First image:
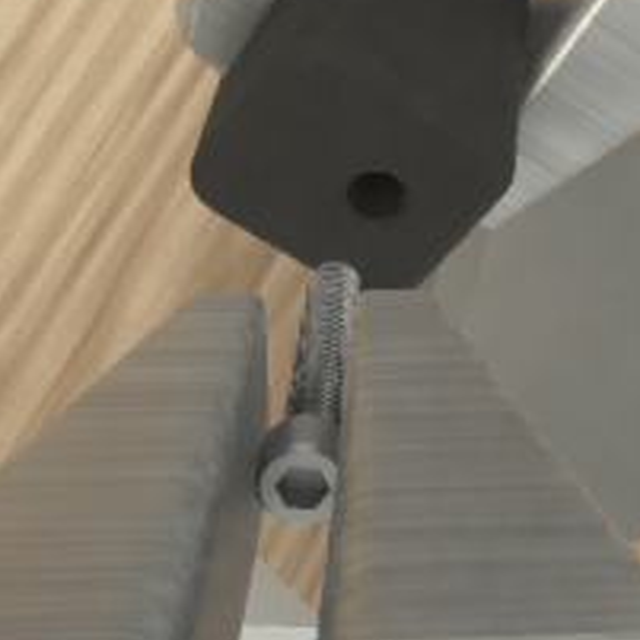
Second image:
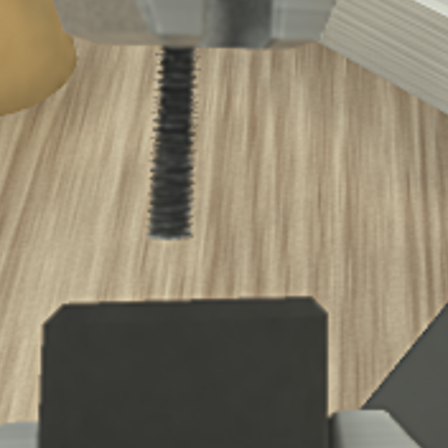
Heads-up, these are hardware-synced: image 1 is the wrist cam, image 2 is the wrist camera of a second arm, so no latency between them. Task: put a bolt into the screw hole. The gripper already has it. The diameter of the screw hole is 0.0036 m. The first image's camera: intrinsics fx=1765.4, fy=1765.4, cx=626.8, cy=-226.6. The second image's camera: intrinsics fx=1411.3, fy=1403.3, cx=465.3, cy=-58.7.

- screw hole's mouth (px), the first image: [375, 200]
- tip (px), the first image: [334, 282]
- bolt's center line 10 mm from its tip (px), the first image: [317, 388]
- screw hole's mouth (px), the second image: [163, 300]
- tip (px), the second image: [169, 237]
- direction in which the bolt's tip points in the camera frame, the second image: [-0.03, 1.00, -0.09]
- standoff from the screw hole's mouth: 0.39 cm
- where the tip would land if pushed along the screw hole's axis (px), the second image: [168, 300]
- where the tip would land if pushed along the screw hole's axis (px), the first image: [343, 238]

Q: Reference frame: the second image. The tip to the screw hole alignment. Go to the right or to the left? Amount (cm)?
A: left, 0.03 cm

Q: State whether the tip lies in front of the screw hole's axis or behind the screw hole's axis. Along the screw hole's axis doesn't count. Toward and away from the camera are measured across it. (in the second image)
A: behind

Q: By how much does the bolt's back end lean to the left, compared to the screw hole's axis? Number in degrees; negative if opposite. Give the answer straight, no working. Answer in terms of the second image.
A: -1

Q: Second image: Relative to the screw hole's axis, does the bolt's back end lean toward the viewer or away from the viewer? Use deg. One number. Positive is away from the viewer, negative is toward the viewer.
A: -9

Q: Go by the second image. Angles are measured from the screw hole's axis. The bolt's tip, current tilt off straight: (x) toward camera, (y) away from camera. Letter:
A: y
